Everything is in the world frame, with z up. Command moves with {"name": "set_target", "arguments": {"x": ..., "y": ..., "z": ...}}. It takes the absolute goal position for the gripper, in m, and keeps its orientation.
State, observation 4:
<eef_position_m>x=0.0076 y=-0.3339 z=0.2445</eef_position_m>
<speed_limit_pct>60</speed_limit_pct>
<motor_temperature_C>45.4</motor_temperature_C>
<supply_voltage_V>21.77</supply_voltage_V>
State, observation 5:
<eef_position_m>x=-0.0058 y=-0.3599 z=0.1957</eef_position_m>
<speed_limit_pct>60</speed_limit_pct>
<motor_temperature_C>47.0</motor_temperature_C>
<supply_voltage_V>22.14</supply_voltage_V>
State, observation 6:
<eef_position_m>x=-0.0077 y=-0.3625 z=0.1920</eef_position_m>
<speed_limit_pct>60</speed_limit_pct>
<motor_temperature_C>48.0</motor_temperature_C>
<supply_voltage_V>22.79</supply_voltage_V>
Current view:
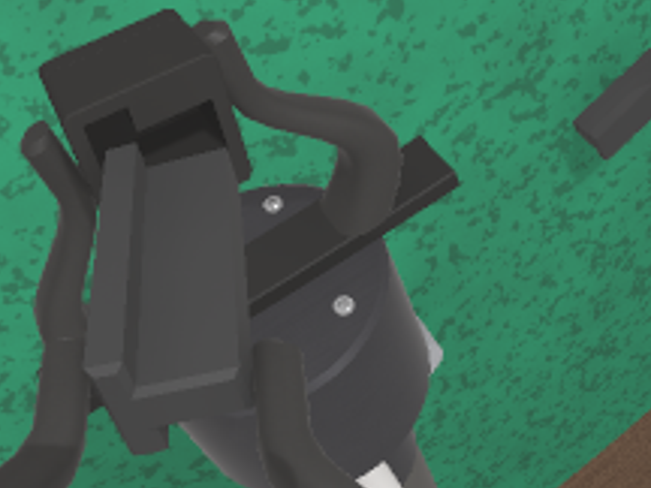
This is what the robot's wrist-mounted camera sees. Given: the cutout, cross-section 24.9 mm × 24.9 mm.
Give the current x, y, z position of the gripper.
x=-0.0077 y=-0.3625 z=0.1920

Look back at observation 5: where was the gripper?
x=-0.0058 y=-0.3599 z=0.1957
